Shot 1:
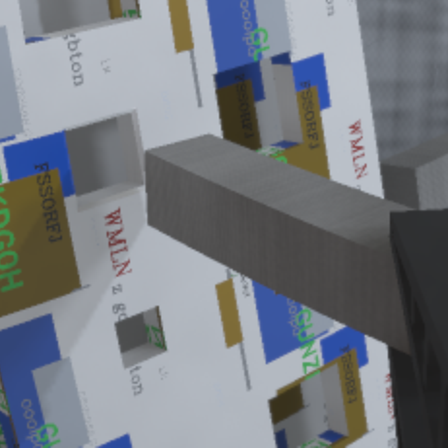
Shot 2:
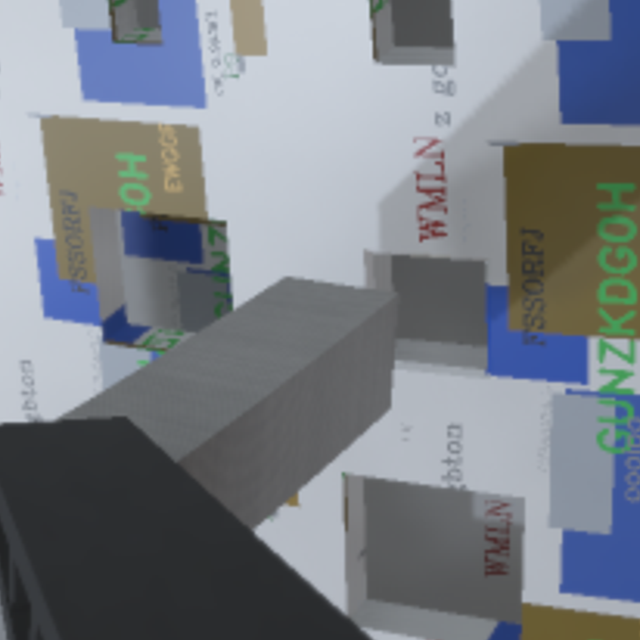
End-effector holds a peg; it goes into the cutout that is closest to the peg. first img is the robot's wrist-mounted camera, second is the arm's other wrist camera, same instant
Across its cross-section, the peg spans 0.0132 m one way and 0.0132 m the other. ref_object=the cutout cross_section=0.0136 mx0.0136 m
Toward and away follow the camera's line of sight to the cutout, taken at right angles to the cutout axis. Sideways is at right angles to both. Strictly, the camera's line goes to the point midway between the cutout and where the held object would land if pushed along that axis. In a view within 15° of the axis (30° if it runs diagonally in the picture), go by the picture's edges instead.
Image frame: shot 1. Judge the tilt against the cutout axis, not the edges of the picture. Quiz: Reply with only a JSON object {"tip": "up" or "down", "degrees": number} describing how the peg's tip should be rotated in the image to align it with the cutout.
{"tip": "down", "degrees": 7}

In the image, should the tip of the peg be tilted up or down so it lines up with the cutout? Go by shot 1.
down

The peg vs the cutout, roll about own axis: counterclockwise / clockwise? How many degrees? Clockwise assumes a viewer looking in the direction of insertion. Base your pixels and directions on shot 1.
Clockwise, 3°

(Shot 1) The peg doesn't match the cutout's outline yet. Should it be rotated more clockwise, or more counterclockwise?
It should be rotated more counterclockwise.

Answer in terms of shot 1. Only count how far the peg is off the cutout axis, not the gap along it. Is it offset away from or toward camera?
Away

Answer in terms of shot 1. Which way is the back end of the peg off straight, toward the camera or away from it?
Away from the camera, by 4°.

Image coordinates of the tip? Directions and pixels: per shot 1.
(178, 178)

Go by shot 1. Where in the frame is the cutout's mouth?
(107, 159)

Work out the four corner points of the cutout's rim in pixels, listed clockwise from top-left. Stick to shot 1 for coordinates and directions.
(66, 131), (133, 112), (146, 185), (80, 207)

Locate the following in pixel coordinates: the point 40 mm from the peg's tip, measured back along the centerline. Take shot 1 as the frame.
(353, 255)

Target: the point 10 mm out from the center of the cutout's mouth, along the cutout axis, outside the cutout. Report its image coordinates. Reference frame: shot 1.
(139, 168)

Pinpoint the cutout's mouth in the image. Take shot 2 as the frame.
(427, 314)

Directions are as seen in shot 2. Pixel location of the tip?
(338, 342)

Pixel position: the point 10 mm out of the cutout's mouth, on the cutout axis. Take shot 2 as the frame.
(394, 354)

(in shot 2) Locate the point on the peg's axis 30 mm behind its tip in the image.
(205, 442)

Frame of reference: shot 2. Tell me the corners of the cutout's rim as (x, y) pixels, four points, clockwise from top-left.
(369, 255), (483, 263), (485, 373), (374, 361)

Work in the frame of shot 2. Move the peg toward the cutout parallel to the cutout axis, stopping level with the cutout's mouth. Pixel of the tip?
(386, 288)

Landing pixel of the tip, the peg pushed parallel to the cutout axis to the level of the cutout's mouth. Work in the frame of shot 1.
(133, 167)
